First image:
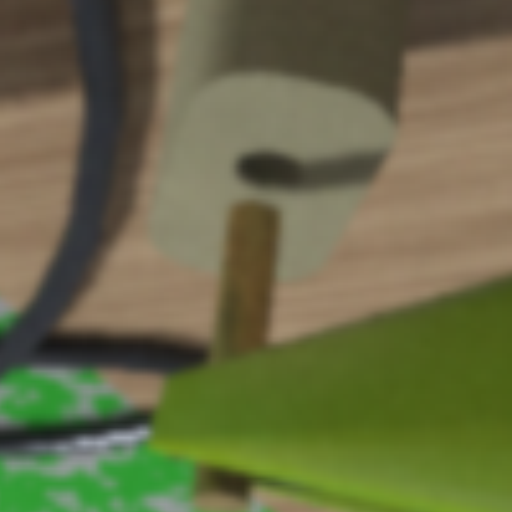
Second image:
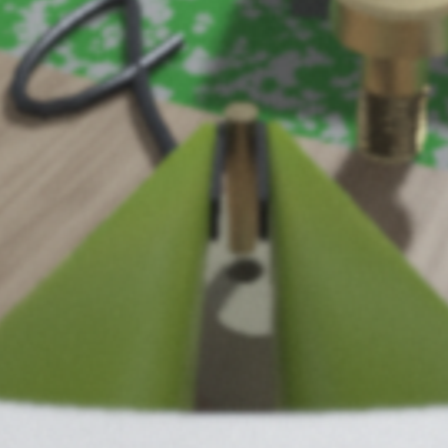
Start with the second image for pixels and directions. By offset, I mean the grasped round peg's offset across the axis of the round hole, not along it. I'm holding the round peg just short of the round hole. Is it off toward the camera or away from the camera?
It's off away from the camera.

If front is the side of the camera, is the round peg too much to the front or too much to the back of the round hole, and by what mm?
Too much to the back, 3 mm.
